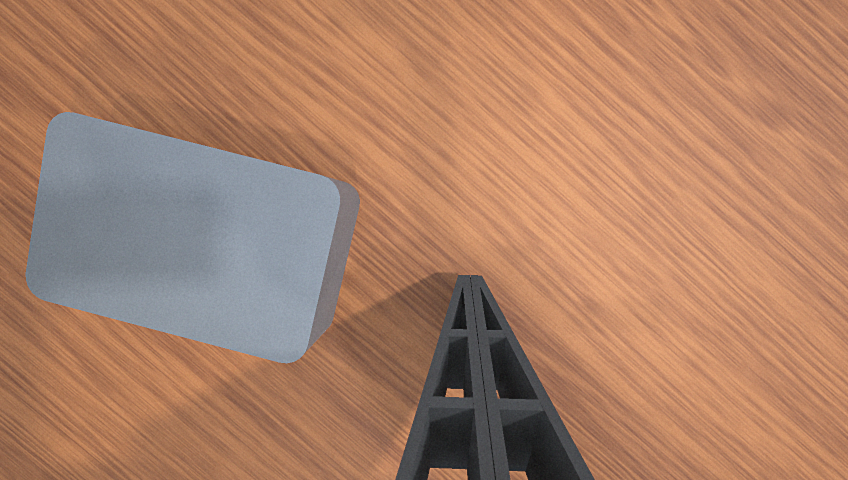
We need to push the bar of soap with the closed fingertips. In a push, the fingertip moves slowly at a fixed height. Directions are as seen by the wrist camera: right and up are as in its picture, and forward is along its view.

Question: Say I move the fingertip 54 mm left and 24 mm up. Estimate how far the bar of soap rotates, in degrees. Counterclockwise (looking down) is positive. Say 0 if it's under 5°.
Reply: 8
